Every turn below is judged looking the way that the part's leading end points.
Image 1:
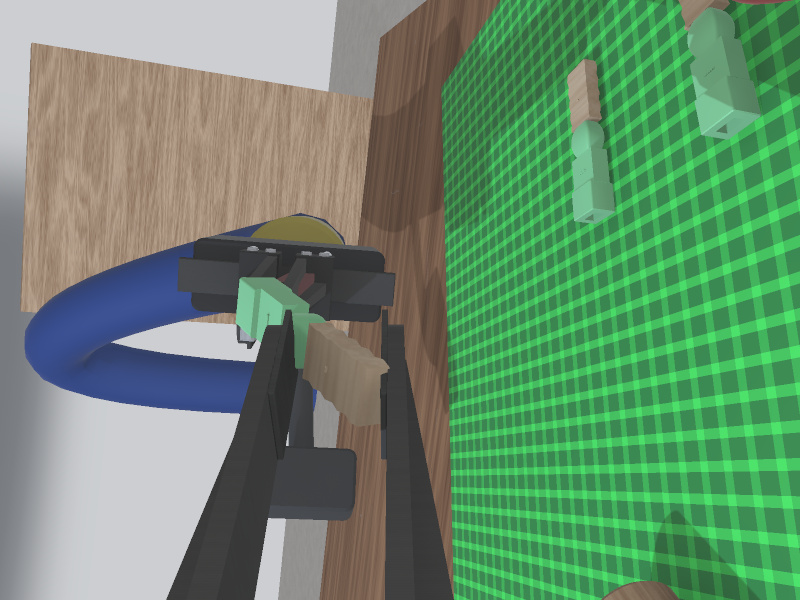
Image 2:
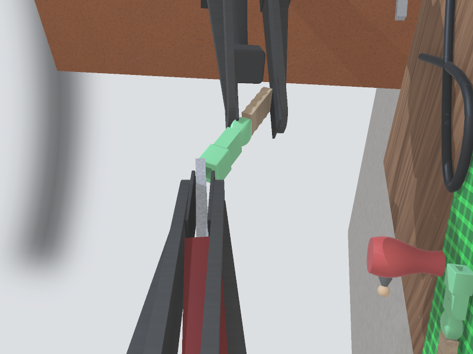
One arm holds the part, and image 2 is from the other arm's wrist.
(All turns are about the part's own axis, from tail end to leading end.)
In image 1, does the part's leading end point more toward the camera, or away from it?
Away
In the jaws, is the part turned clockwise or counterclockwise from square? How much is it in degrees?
Clockwise, 10 degrees
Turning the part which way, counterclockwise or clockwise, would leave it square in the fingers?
Counterclockwise
